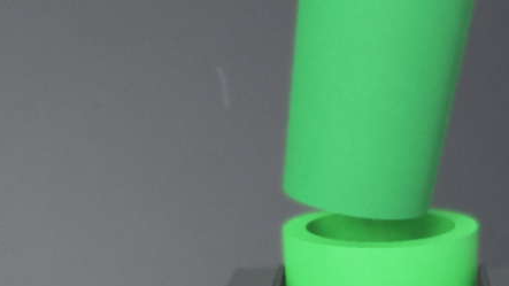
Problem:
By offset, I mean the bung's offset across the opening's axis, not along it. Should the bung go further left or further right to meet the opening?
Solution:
right

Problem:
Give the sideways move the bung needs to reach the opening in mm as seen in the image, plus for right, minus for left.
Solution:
+3 mm

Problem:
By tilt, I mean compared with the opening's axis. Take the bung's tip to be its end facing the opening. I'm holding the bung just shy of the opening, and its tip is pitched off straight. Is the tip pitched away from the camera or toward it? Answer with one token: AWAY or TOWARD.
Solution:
AWAY

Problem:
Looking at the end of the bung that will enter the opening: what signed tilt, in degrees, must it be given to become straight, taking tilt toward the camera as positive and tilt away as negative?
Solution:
4°

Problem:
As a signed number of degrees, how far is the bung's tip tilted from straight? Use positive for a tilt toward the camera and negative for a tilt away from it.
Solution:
-4°

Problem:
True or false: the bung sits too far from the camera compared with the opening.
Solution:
False

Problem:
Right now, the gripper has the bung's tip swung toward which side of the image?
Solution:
Left

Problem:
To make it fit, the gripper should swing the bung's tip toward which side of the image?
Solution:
Right

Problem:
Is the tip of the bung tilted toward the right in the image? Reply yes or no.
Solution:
no
